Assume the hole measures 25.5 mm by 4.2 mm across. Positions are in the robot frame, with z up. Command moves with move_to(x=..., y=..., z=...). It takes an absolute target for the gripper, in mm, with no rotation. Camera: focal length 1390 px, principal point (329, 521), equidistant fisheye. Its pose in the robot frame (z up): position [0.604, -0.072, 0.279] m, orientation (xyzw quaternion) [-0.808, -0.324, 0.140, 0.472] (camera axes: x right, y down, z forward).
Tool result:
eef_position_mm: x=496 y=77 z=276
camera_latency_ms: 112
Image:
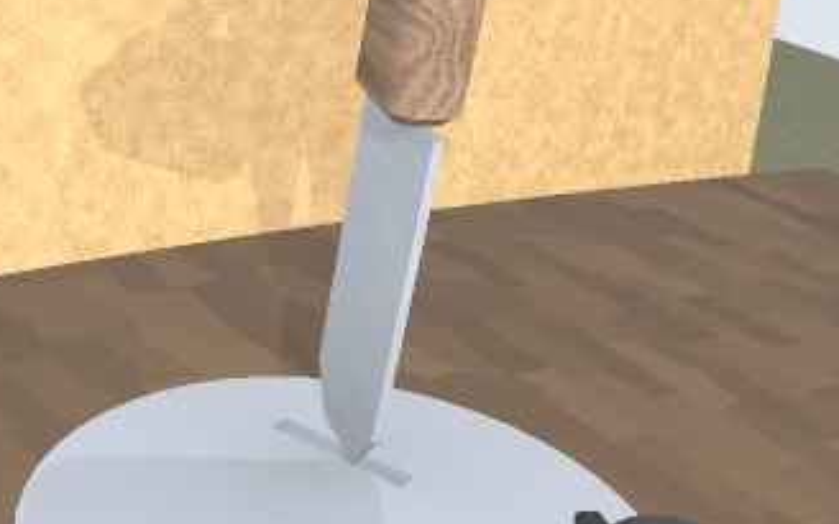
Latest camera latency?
112 ms
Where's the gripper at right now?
x=496 y=77 z=276
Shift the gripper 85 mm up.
move_to(x=496, y=77, z=361)
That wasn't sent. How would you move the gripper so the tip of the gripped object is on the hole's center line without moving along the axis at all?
move_to(x=496, y=77, z=276)
